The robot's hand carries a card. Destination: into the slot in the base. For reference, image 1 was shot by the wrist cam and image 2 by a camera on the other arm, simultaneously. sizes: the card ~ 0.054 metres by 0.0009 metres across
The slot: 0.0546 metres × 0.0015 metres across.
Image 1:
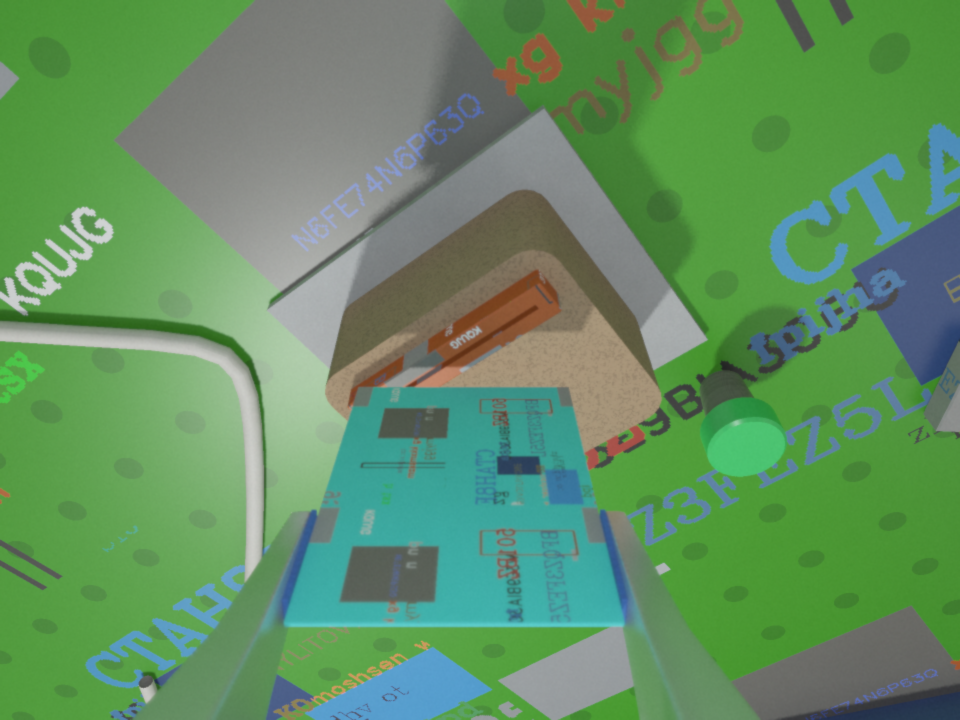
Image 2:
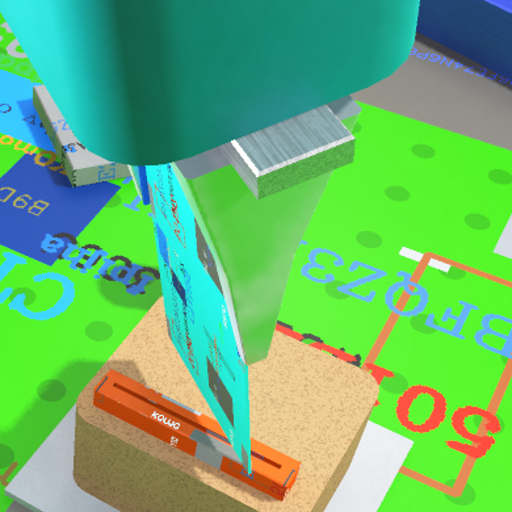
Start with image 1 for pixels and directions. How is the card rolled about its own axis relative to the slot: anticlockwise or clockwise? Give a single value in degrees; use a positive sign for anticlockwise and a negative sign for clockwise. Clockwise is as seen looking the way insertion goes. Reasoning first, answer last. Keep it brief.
Across its tip, its midline runs from (364, 388) to (563, 388)
Matched to the slot, that would run from (386, 440) to (545, 332)
So it's rolled about 37° clockwise
Answer: -37
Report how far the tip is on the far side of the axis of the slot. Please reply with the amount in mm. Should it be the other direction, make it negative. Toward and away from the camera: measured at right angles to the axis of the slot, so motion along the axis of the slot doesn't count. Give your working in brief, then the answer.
Image 1: tip at (463, 388), slot at (450, 361)
Image 2: tip at (207, 400), slot at (194, 424)
Let g be the gap along the axis, d the offset away from image 1's camera, and s the offset to the right in image 1
s ≈ 3.6 mm
In image 1 it looks 6.8 mm out along the axis: 0.58 g + 0.81 d - 0.01 s = 6.8
In image 2 it looks 2.3 mm across the axis (right is positive): 0.85 d - 0.53 s = 2.3
Solving: g = 4.9 mm, d = 5.0 mm
Answer: 5.0
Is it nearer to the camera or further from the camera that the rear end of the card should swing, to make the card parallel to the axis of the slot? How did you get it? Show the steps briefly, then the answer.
If it were straight, the card would be seen about 37° from end-on
It's seen about 26° from end-on
Its rear end leans 37 - 26 = 11° nearer to the camera, so its tip points further from the camera
Answer: Further
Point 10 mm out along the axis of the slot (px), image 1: (449, 384)
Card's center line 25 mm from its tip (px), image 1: (461, 435)
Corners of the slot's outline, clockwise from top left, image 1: (370, 408), (532, 306), (536, 310), (374, 411)
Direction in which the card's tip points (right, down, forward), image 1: [0.00, -0.40, 0.92]
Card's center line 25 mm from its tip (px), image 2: (202, 349)
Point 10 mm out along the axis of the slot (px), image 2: (198, 402)
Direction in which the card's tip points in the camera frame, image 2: [0.19, 0.58, 0.80]
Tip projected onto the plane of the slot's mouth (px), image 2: (205, 411)
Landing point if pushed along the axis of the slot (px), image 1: (463, 377)
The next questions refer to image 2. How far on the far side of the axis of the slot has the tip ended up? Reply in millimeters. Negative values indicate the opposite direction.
5.7
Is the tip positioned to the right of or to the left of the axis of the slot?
Right
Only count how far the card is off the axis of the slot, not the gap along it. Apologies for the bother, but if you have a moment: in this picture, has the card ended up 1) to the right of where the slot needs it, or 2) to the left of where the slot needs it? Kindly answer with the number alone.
1
